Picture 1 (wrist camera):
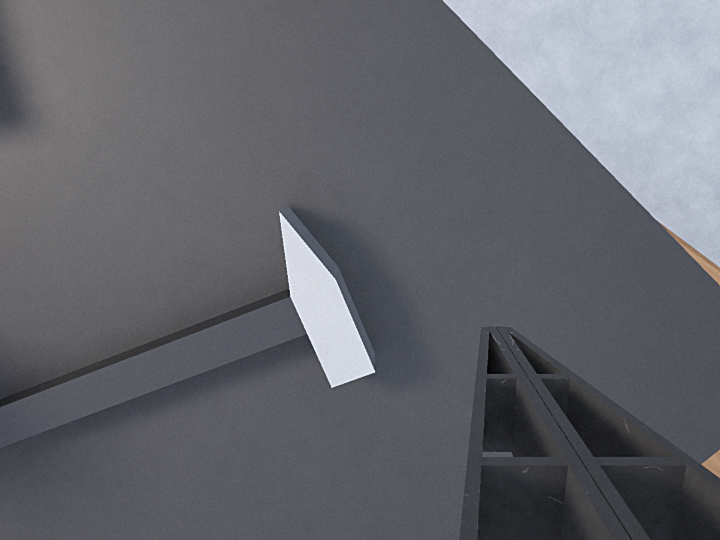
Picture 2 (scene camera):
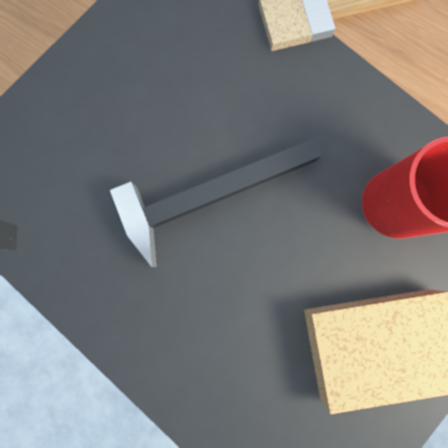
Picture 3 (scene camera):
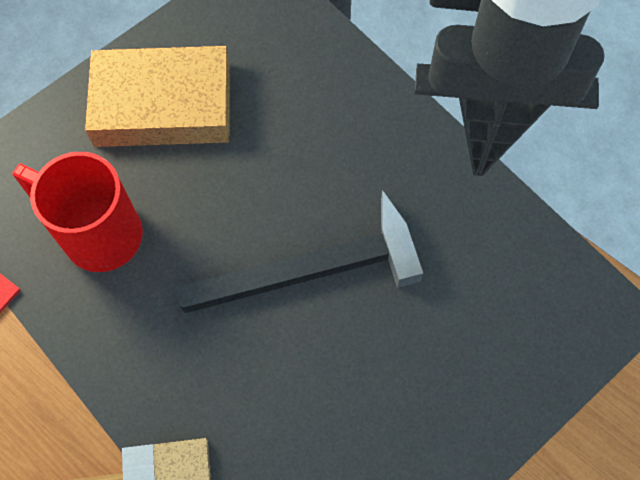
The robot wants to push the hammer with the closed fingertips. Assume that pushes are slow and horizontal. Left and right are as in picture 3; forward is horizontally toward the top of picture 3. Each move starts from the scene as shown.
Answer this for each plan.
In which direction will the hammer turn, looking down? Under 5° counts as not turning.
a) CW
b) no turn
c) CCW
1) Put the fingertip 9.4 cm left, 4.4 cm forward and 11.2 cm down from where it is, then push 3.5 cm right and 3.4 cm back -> a
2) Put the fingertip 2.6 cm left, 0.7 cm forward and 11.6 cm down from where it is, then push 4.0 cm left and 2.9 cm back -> b
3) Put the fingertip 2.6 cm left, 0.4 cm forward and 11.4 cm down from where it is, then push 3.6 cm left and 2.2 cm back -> b
